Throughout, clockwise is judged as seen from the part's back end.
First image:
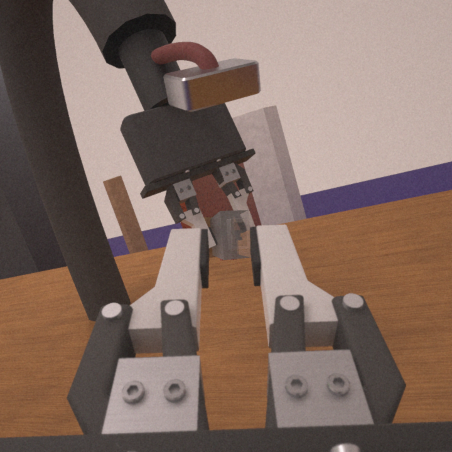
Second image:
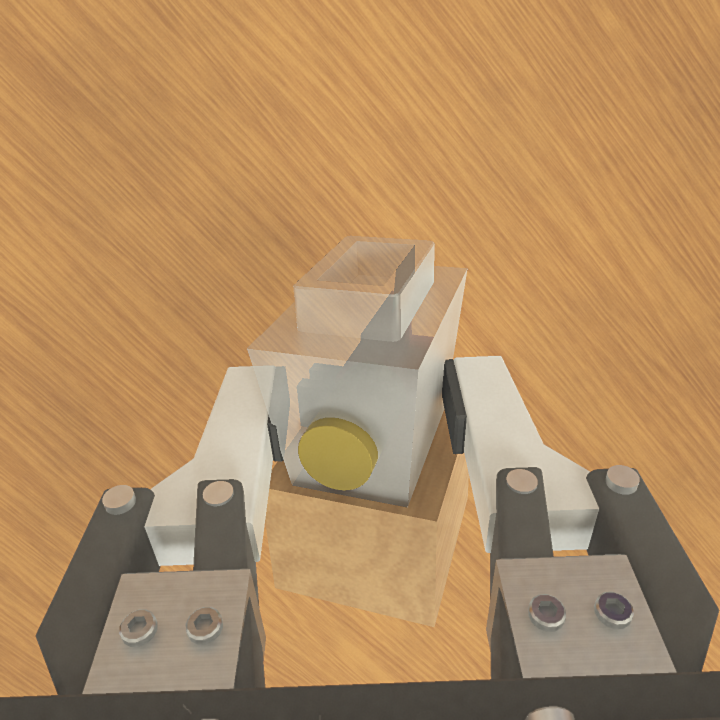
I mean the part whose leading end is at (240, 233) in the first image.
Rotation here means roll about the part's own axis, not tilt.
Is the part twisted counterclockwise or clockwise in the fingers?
Counterclockwise
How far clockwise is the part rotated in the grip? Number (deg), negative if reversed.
-19
